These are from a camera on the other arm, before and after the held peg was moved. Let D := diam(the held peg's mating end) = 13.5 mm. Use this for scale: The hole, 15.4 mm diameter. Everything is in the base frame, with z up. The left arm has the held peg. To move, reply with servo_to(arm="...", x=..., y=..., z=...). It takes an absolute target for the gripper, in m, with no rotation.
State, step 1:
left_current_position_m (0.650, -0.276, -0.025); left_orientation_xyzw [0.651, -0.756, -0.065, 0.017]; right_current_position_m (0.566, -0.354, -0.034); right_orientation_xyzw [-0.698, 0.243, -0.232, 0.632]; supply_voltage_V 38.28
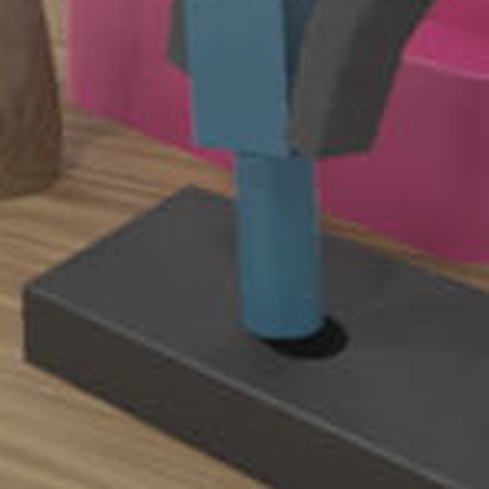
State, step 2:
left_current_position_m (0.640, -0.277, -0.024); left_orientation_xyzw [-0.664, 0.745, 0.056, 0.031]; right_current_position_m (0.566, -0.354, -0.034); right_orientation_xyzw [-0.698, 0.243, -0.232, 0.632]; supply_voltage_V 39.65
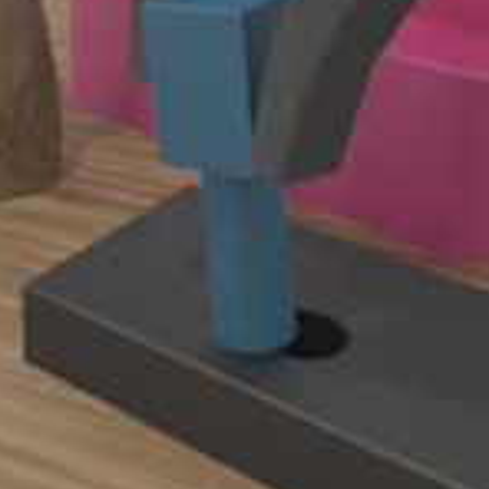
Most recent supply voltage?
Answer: 39.65 V
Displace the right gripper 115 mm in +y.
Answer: servo_to(arm="right", x=0.566, y=-0.239, z=-0.034)
